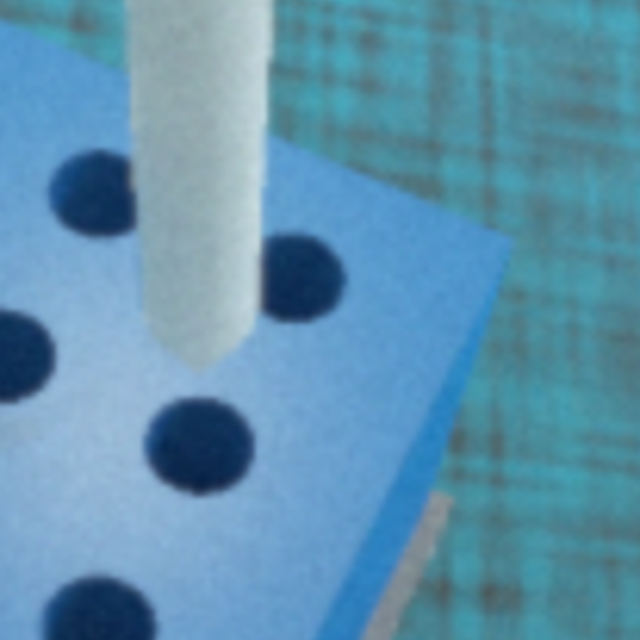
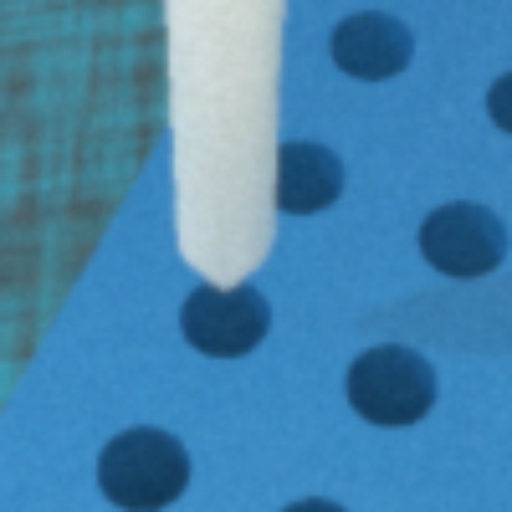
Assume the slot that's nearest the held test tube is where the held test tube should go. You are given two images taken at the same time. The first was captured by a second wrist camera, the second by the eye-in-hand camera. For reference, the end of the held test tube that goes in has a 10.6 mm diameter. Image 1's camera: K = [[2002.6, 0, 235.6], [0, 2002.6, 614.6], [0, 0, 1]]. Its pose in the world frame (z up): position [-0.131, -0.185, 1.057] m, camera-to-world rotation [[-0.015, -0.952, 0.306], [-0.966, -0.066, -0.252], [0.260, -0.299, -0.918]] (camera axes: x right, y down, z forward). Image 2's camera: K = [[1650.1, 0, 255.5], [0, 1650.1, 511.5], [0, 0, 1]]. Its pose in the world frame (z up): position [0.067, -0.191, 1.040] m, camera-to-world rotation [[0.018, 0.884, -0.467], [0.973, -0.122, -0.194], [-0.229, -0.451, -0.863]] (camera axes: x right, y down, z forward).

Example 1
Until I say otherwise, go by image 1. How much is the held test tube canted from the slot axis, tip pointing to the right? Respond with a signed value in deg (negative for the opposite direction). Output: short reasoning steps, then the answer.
Tip at [199, 360]
30 mm back along its center line: [198, 176]
If it were straight, that would be at [215, 172]
The difference has a component of 16.4 px to the left
At about 12.11 px/mm, that's 16.4 / 12.11 = 1.4 mm
Its rear end leans asin(1.4 / 30) = 3° that way, so its tip points to the right
=> 3
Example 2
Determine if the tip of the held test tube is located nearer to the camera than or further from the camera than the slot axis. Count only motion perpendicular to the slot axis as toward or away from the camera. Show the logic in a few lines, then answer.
Image 1: tip at [199, 360], slot at [199, 445]
Image 2: tip at [225, 279], slot at [225, 317]
Let g be the gap along the axis, d the offset away from image 1's camera, and s the offset to the right in image 1
s ≈ -0.8 mm
In image 1 it looks 8.1 mm out along the axis: 0.48 g + 0.88 d = 8.1
In image 2 it looks 4.4 mm out along the axis: 0.48 g - 0.86 d + 0.14 s = 4.4
Solving: g = 13.1 mm, d = 2.1 mm
=> further
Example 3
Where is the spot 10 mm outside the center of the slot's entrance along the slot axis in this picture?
[204, 396]
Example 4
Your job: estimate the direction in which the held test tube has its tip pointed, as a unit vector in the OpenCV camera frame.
[-0.02, 0.39, 0.92]
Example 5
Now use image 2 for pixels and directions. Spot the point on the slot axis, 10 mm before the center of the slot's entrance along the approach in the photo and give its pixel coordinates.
[221, 277]
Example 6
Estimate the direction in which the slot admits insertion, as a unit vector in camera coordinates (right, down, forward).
[0.03, 0.38, 0.93]
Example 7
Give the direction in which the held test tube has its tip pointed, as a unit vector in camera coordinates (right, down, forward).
[-0.02, 0.39, 0.92]
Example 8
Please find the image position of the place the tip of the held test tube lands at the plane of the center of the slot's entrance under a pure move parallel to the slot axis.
[230, 332]
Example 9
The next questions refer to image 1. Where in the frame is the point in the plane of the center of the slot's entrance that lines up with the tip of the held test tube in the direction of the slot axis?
[193, 426]
